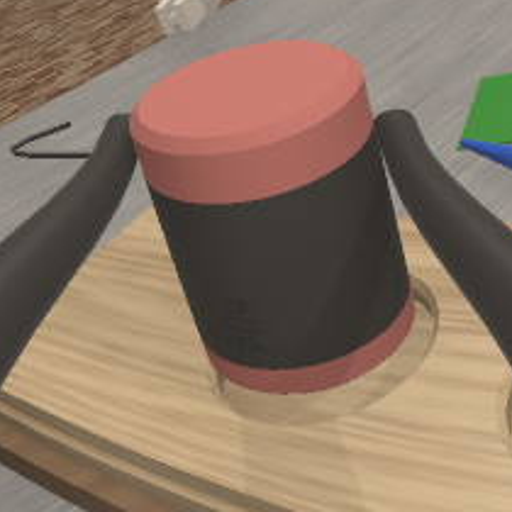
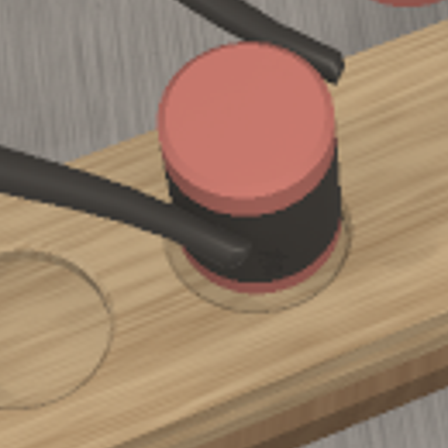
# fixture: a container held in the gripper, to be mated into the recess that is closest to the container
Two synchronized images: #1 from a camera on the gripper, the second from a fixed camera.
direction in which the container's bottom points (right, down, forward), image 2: [0.00, 0.43, 0.90]
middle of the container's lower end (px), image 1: (311, 330)
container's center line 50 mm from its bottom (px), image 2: (246, 121)
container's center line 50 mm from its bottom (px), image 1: (246, 102)
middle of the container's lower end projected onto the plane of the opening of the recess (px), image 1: (316, 340)
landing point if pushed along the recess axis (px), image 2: (259, 228)
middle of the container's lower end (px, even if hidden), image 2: (259, 222)
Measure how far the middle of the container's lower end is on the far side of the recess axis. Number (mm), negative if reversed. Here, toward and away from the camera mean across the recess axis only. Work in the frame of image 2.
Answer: 0.7
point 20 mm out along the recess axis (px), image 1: (286, 261)
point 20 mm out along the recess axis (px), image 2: (255, 185)
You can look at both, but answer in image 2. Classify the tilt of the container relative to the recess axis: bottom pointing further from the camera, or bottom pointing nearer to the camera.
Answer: further
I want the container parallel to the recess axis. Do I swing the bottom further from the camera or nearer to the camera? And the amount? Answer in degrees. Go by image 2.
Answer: nearer, 5 degrees
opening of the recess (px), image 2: (257, 231)
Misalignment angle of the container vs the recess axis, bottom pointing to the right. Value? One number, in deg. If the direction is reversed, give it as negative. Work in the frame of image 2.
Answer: 2
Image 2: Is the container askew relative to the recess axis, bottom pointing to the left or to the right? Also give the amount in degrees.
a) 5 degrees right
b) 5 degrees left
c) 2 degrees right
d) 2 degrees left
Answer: c
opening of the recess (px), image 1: (320, 339)
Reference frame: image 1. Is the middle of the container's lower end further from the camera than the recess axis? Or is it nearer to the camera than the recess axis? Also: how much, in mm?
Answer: further, 0.3 mm
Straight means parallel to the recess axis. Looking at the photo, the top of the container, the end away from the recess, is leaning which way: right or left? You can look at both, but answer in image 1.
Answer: right
